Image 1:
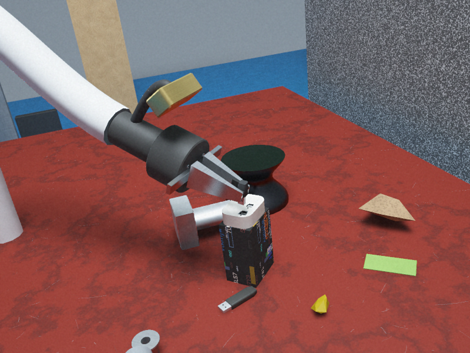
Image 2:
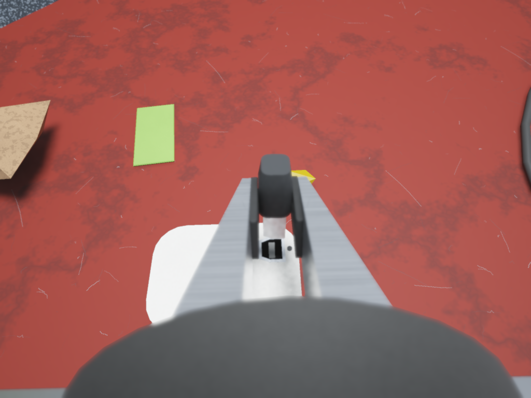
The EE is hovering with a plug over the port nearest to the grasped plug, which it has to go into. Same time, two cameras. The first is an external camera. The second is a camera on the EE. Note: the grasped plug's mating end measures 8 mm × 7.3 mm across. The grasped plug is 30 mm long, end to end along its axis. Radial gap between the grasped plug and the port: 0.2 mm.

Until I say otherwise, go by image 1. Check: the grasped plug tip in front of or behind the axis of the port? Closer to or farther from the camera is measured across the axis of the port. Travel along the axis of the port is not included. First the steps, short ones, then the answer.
Image 1: leading end at [242, 203], port at [243, 212]
Image 2: leading end at [273, 229], port at [271, 249]
Let g be the gap along the axis, d the offset away from image 1's camera, and s the offset to the right in image 1
s ≈ -0.1 mm
In image 1 it looks 11.8 mm out along the axis: 0.86 g + 0.51 d = 11.8
In image 2 it looks 0.8 mm across the axis (right is positive): -0.85 d - 0.52 s = 0.8
Solving: g = 14.2 mm, d = -0.9 mm
Answer: in front

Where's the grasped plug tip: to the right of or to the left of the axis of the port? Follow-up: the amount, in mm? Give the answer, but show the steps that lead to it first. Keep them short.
Leading end at [242, 203], port at [243, 212]
Gap along the axis ≈ 14.2 mm
Pushed straight in, it lands at [243, 213]
Its miss has a component of 0.1 px to the left
Scale that way ≈ 0.83 px/mm
Offset = 0.1 / 0.83 = 0.1 mm
Answer: 0.1 mm left

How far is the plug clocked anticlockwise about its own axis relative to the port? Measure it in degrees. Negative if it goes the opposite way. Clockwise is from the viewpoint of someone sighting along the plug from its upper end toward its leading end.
0

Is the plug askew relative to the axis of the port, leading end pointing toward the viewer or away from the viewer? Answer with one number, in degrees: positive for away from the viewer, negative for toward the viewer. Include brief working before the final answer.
If it were straight, the plug would be seen about 61° from end-on
It's seen about 54° from end-on
Its upper end leans 61 - 54 = 7° toward the viewer, so its leading end points away from the viewer
Answer: 7

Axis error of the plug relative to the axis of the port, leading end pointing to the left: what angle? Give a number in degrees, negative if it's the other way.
8

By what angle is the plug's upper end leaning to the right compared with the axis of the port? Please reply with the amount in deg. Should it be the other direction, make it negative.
8

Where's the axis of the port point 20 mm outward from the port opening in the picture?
[241, 198]

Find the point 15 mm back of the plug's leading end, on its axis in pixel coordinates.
[242, 192]

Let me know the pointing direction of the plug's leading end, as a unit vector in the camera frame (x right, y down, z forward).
[-0.04, 0.84, 0.54]

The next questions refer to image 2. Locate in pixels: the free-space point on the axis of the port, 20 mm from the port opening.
[271, 222]

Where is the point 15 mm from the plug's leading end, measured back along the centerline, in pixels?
[274, 199]

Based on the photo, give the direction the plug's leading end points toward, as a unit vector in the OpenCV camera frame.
[0.00, 0.69, 0.72]

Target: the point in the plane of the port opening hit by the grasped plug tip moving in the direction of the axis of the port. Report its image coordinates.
[273, 248]

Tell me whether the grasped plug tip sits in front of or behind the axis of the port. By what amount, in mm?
0.4 mm behind
